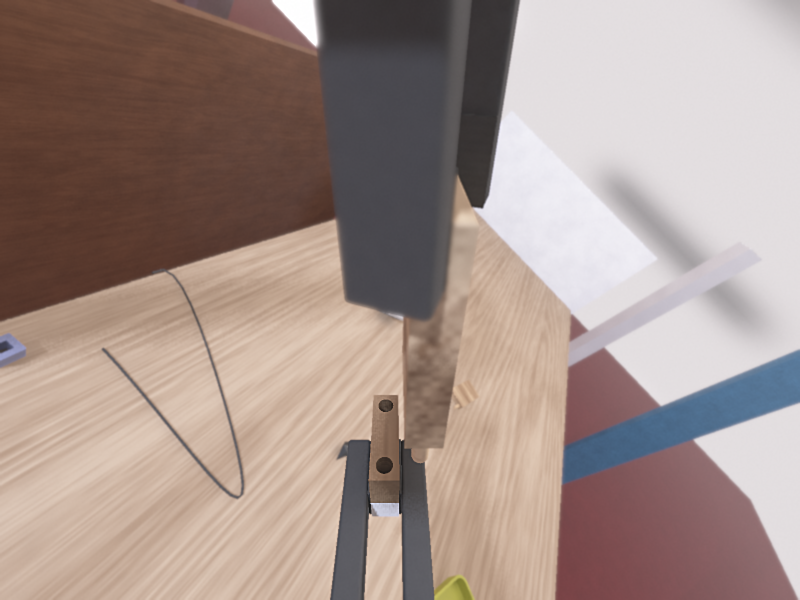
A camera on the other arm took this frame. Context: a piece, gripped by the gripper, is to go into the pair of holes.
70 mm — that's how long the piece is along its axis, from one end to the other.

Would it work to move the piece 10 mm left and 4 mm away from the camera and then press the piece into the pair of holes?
Yes. It's already straight, so go ahead.
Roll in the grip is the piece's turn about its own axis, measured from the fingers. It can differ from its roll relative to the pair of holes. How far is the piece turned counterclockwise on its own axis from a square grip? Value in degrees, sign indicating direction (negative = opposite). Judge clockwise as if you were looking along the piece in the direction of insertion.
21
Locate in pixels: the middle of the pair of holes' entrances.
(385, 433)
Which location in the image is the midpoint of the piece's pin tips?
(417, 421)
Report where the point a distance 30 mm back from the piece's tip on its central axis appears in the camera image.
(423, 347)
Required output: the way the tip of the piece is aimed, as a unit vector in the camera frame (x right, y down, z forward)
[-0.01, 0.80, 0.59]
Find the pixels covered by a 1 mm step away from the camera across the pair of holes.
2.9
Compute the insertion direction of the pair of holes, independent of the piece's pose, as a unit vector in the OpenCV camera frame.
[0.00, 0.80, 0.60]
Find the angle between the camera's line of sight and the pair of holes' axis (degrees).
32°
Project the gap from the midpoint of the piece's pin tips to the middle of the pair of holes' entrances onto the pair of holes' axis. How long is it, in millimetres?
12 mm
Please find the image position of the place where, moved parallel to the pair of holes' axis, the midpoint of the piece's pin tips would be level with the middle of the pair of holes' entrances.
(416, 444)
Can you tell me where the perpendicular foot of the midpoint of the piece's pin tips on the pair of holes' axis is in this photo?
(384, 410)
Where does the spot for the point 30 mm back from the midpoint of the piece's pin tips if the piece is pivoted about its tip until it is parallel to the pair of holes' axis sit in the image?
(422, 347)
